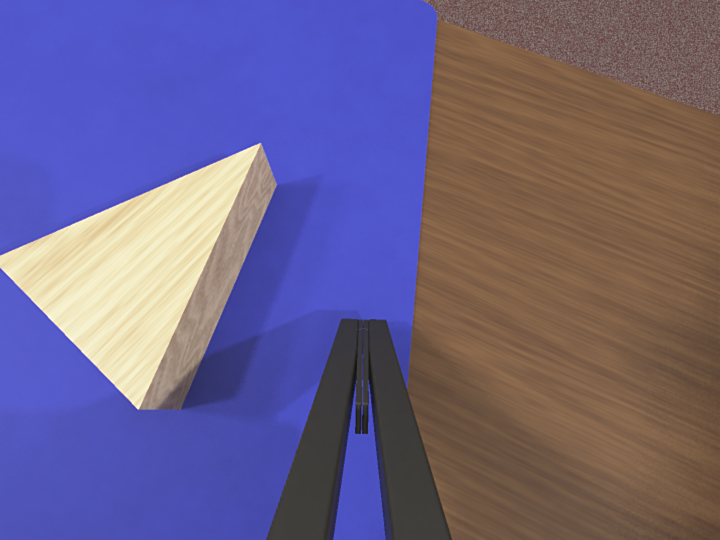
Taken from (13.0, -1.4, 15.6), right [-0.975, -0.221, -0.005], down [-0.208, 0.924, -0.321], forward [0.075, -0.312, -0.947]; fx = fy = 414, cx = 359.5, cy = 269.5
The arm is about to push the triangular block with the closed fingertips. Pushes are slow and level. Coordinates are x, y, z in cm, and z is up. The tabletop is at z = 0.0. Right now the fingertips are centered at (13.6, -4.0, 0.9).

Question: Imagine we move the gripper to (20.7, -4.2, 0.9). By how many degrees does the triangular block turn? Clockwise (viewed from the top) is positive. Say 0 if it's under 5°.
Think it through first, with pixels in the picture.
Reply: The push goes from (363, 332) to (177, 286).
In the picture, it goes mostly left.
The center of mass is at (155, 274). Projected to the push's height, it's at (163, 279).
The push's line passes through the center of mass.
Pushing left, through the center of mass, slides it with almost no turn.
Answer: 0

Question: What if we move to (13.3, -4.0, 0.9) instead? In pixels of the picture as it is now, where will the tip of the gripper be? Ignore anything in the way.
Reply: (370, 333)

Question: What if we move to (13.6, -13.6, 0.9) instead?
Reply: (412, 114)
